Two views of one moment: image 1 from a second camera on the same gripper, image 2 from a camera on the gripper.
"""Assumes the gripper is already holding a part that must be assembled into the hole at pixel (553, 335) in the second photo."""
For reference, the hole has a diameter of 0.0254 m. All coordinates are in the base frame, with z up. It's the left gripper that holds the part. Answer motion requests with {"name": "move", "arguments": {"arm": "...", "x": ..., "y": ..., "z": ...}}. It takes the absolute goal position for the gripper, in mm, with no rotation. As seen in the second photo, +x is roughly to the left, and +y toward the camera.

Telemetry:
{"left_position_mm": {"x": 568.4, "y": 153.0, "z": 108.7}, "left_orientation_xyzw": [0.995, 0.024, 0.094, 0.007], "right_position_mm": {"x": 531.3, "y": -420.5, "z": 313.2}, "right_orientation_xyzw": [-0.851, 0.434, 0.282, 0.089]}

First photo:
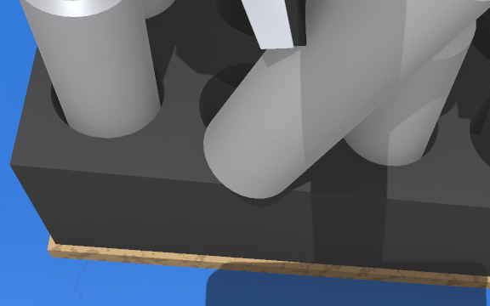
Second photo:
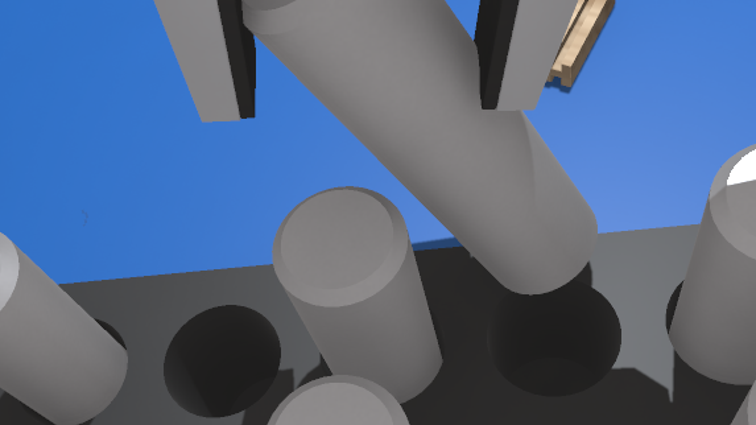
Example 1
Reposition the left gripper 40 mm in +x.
{"name": "move", "arguments": {"arm": "left", "x": 608.4, "y": 153.0, "z": 108.7}}

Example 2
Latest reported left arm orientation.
[0.995, 0.024, 0.094, 0.007]
